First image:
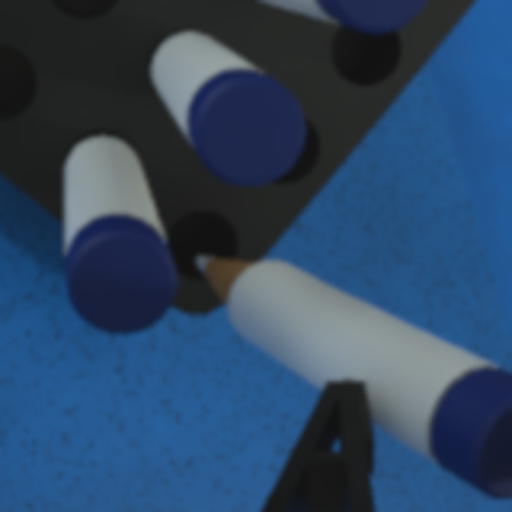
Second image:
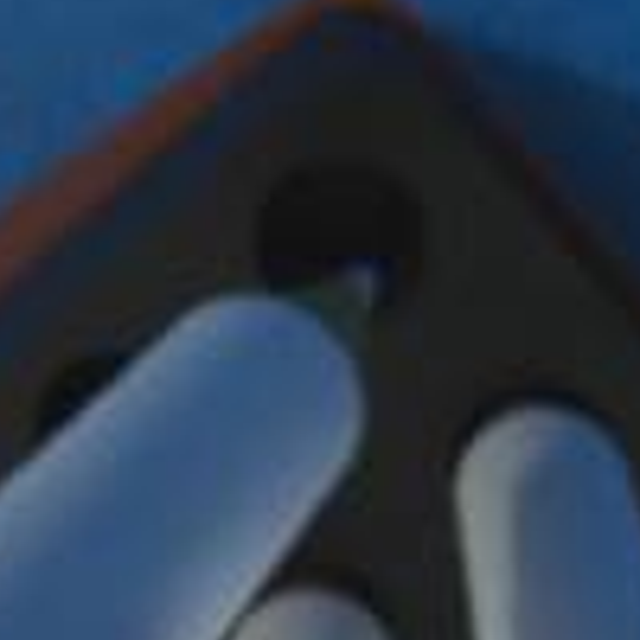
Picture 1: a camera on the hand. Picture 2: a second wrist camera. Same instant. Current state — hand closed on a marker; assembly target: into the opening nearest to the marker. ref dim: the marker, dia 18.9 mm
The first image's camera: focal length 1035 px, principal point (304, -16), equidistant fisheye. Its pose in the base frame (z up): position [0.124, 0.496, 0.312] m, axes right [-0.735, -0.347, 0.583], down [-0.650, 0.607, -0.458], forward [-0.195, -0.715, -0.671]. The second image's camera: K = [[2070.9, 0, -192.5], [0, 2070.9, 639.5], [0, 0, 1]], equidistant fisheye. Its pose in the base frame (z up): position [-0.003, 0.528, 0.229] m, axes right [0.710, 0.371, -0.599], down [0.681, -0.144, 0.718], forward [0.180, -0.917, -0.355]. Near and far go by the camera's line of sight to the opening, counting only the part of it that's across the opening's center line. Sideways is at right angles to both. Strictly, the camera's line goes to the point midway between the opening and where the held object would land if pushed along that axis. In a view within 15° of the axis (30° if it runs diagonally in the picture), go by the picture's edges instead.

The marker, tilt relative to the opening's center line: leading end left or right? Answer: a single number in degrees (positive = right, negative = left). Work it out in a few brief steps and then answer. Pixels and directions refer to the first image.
Leading end at (199, 260)
50 mm back along its center line: (292, 316)
If it were straight, that would be at (230, 330)
The difference has a component of 62.5 px right
At about 4.8 px/mm, that's 62.5 / 4.8 = 13.0 mm
Its tail end leans asin(13.0 / 50) = 15° that way, so its leading end points left
=> -15
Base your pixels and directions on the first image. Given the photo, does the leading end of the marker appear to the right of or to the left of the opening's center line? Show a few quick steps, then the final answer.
Leading end at (199, 260), opening at (201, 246)
Gap along the axis ≈ 12.1 mm
Pushed straight in, it lands at (193, 246)
Its miss has a component of 8.0 px left
Scale that way ≈ 3.78 px/mm
Offset = 8.0 / 3.78 = 2.1 mm
=> left
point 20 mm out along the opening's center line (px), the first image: (212, 268)
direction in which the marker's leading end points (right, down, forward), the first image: [-0.48, 0.00, 0.88]
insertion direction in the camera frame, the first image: [-0.22, -0.04, 0.97]
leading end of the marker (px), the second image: (365, 278)
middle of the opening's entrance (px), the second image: (341, 242)
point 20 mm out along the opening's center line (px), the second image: (344, 299)
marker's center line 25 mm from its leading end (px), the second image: (299, 353)
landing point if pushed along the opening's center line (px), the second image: (362, 245)
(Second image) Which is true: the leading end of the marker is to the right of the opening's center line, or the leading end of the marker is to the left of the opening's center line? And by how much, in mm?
2.2 mm right
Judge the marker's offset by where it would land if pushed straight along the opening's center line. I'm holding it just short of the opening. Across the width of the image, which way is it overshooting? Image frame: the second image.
To the right.
